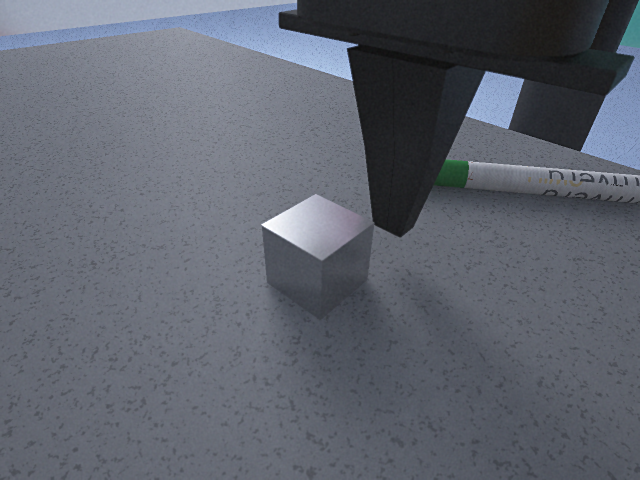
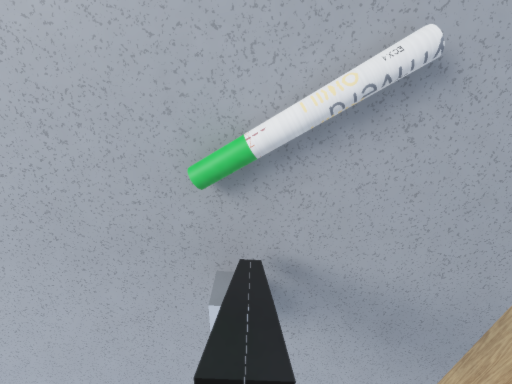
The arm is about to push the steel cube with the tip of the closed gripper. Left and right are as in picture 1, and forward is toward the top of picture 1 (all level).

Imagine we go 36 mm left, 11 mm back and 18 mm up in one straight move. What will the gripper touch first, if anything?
The steel cube
